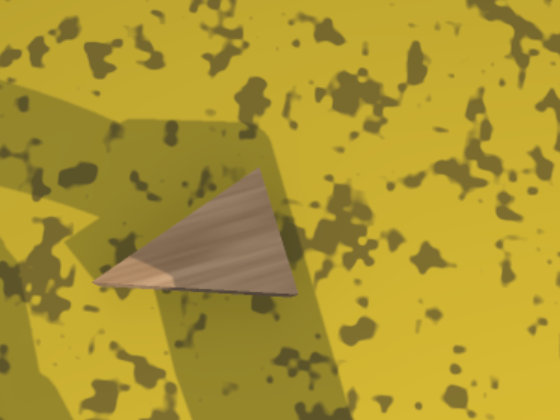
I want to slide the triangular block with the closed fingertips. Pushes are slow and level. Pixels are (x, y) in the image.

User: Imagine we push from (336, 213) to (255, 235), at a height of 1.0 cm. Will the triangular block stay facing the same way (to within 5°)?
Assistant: Yes.

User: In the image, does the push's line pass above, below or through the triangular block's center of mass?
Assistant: Through it

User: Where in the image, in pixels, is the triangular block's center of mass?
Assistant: (215, 250)

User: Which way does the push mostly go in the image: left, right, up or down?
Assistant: left
